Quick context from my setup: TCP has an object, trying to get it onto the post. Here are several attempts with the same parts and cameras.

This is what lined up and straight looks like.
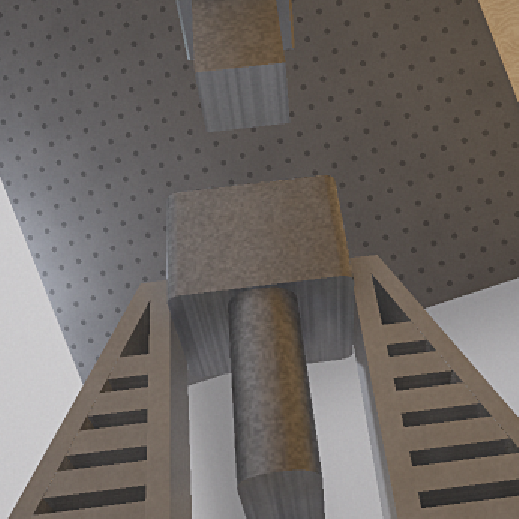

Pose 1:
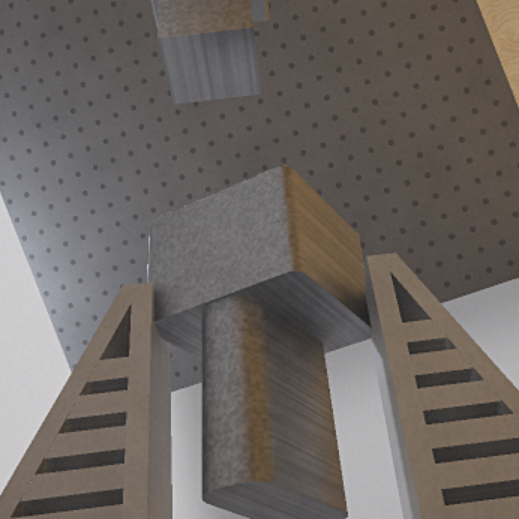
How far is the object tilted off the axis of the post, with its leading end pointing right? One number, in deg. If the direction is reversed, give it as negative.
1
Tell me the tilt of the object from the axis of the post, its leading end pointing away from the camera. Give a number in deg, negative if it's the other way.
-2
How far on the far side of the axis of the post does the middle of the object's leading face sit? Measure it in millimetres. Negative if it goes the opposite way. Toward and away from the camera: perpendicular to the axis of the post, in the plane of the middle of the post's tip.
9
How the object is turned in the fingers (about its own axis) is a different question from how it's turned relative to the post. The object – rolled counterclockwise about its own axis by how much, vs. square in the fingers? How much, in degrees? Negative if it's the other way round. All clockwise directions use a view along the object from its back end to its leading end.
27
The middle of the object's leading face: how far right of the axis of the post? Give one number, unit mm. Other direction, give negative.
5
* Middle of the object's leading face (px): [257, 229]
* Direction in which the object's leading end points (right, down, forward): [-0.09, -0.75, 0.65]
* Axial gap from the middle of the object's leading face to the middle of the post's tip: 29 mm

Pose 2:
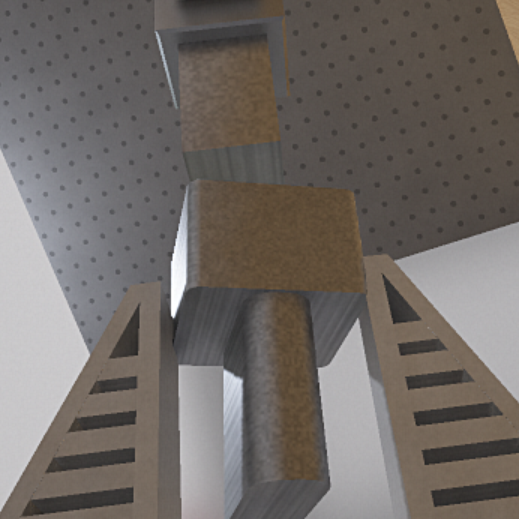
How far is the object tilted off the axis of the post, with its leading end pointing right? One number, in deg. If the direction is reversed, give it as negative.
2
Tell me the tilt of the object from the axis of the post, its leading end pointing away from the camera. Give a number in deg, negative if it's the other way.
3
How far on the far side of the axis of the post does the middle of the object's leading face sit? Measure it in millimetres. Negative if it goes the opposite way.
-3
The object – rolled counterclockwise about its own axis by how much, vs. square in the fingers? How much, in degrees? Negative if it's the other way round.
-15
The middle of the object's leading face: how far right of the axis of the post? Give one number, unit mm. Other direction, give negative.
3
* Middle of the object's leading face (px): [258, 228]
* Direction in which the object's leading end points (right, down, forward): [-0.07, -0.76, 0.64]
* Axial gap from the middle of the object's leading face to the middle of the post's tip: 13 mm

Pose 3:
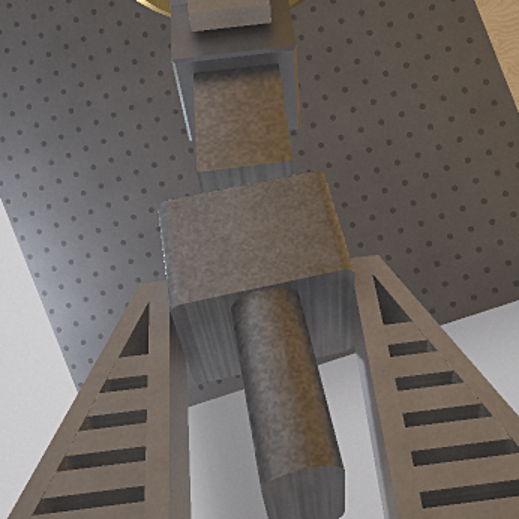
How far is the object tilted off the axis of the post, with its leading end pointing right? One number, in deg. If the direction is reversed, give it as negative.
-6
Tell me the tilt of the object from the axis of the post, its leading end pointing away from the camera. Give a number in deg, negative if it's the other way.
-1
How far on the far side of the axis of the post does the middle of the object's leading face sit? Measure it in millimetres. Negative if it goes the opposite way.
-6
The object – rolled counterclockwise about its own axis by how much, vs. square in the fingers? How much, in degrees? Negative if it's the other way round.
0
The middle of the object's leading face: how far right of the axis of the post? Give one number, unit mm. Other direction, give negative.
-1
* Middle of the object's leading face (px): [248, 231]
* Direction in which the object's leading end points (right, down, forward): [-0.20, -0.73, 0.66]
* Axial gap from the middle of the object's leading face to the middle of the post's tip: 12 mm

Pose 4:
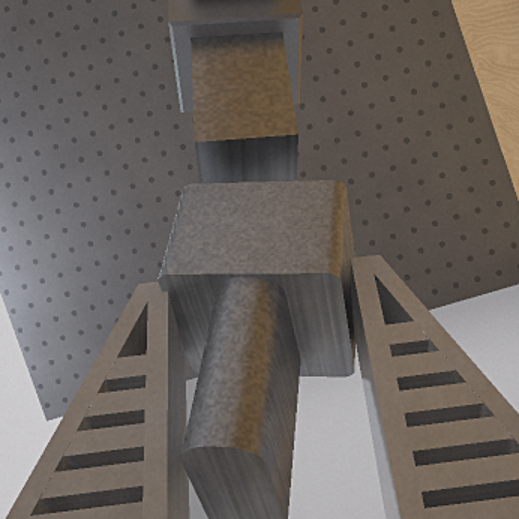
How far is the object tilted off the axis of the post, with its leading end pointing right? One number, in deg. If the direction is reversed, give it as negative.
11
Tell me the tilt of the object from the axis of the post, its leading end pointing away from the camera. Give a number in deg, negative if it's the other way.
8
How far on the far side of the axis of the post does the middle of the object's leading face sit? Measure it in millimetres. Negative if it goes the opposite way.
6
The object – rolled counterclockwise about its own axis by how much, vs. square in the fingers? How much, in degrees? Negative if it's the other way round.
4
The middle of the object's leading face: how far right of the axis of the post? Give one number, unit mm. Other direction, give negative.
3
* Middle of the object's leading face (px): [273, 235]
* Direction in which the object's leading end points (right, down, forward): [0.10, -0.66, 0.75]
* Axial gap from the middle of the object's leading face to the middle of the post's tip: 10 mm

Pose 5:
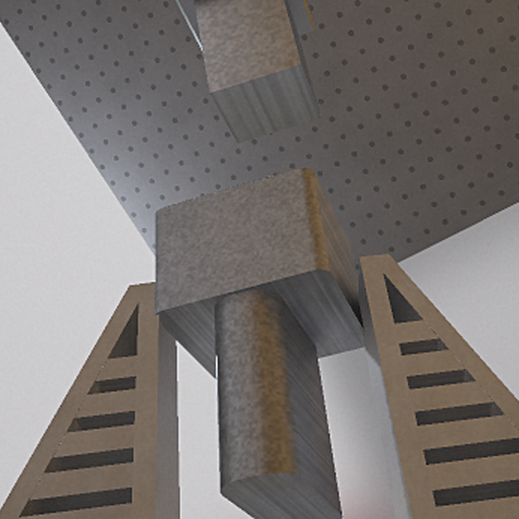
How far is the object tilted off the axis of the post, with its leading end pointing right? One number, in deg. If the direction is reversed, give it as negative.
4
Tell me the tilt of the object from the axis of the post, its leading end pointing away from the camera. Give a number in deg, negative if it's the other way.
5
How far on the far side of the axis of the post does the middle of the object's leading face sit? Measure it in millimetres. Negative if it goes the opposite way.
2
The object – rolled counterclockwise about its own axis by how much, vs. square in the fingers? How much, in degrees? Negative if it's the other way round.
15
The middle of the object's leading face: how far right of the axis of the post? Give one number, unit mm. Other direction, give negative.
-6
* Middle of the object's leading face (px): [258, 230]
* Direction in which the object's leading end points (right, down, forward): [-0.10, -0.73, 0.67]
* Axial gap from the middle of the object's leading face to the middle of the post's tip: 23 mm

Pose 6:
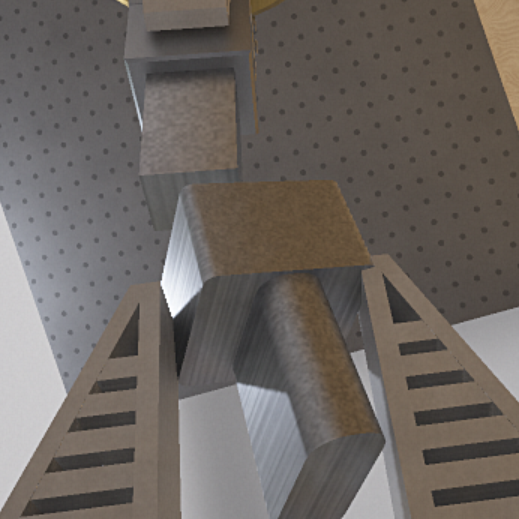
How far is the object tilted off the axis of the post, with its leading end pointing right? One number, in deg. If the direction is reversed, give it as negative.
-12
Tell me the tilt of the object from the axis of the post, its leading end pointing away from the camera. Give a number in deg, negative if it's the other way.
7
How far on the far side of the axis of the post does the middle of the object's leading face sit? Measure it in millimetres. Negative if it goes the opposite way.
-4
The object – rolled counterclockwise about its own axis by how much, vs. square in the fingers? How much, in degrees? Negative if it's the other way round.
-18
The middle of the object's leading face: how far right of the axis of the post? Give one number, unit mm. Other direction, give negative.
9
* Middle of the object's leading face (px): [246, 237]
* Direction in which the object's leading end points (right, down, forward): [-0.27, -0.64, 0.72]
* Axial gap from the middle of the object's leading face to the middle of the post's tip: 10 mm

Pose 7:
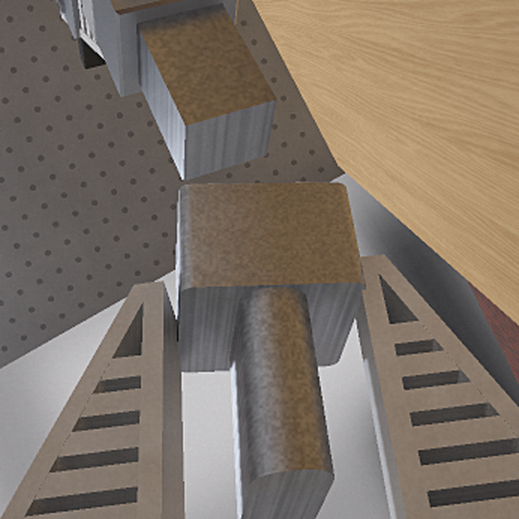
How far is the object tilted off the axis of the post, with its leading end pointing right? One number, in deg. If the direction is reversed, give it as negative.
17
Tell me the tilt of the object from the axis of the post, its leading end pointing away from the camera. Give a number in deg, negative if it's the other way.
12
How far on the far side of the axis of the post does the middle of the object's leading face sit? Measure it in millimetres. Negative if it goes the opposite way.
0
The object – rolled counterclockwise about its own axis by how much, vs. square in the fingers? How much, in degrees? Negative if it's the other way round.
-10
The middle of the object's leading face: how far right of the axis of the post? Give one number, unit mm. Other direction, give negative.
-2
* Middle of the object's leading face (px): [256, 230]
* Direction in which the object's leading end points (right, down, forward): [-0.10, -0.73, 0.67]
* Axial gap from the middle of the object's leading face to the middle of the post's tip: 17 mm
